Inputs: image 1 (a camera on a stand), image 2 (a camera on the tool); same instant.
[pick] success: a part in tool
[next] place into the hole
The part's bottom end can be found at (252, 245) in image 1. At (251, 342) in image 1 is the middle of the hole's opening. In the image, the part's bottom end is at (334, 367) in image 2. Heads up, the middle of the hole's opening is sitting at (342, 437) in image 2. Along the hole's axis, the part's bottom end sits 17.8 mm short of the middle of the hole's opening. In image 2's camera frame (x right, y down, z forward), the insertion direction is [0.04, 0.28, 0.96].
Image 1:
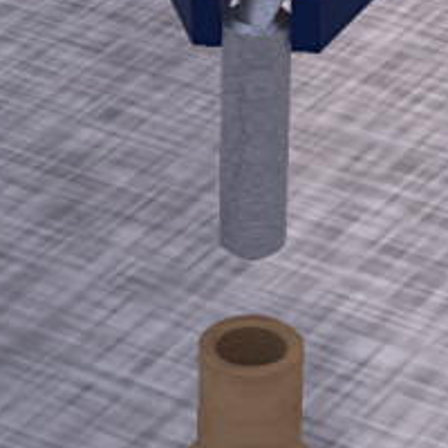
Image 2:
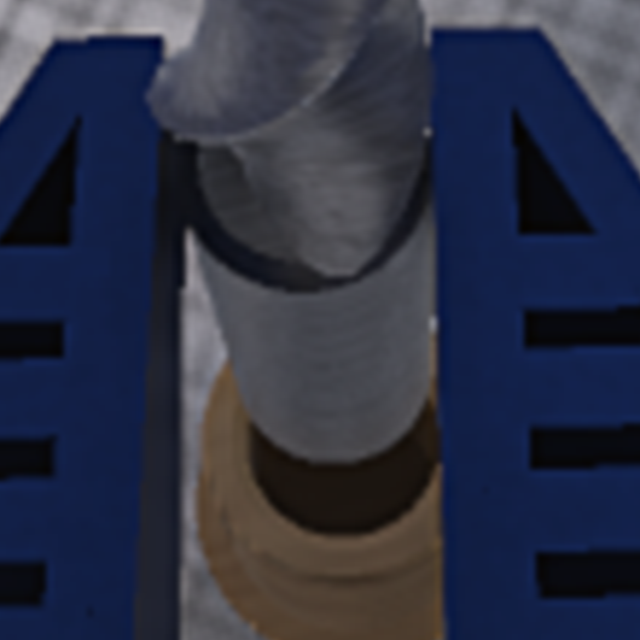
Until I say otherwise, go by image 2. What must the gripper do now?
It's lined up and straight, so slide it straight in.
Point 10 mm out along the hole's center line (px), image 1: (252, 288)
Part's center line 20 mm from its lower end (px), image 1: (254, 128)
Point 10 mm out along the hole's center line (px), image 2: (337, 403)
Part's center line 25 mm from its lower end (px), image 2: (316, 246)
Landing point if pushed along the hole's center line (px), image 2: (344, 432)
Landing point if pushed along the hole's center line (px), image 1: (250, 343)
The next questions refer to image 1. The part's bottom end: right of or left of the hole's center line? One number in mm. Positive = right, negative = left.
-0.1
